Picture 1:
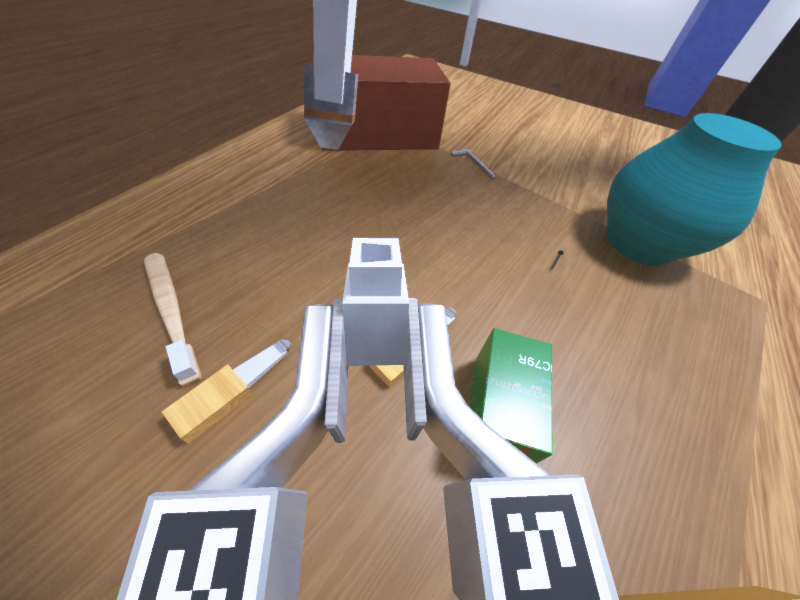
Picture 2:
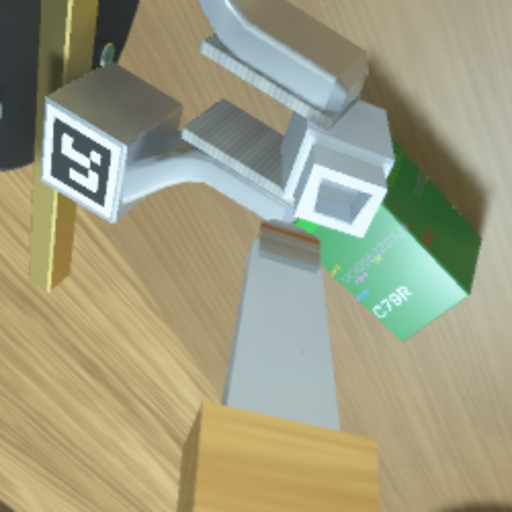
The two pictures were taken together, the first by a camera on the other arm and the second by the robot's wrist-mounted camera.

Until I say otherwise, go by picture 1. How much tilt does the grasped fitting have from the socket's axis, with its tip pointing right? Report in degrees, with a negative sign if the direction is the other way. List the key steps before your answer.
Tip at (330,146)
10 mm back along its center line: (334,52)
If it were straight, that would be at (323,50)
The difference has a component of 11.1 px right
At about 8.95 px/mm, that's 11.1 / 8.95 = 1.2 mm
Its back end leans asin(1.2 / 10) = 7° that way, so its tip points left
Answer: -7
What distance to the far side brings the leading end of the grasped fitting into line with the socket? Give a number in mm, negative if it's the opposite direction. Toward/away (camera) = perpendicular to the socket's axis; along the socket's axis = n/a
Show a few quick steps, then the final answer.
Picture 1: tip at (330,146), socket at (375,251)
Picture 2: tip at (285,228), socket at (340,202)
Let g be the gap along the axis, d the offset away from picture 1's camera, and s the offset to the right in picture 1
s ≈ -6.5 mm
In picture 1 it looks 13.5 mm out along the axis: 0.9 g + 0.43 d + 0.02 s = 13.5
In picture 2 it looks -7.9 mm across the axis (right is positive): 0.9 d - 0.43 s = -7.9
Solving: g = 20.8 mm, d = -11.9 mm
Answer: 11.9
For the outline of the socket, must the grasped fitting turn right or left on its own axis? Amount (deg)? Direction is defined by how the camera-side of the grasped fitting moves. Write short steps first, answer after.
Across its tip, its midline runs from (322,145) to (339,147)
Matched to the socket, that would run from (322,145) to (339,147)
So it's rolled about 0°
Answer: 0°
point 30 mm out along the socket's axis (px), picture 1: (375,65)
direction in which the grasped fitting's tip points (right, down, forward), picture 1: [-0.16, 0.82, 0.54]
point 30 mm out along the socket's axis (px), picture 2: (353,326)
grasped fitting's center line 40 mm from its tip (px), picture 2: (277,481)
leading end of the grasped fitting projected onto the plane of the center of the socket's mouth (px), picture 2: (282,145)
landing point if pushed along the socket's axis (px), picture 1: (340,283)
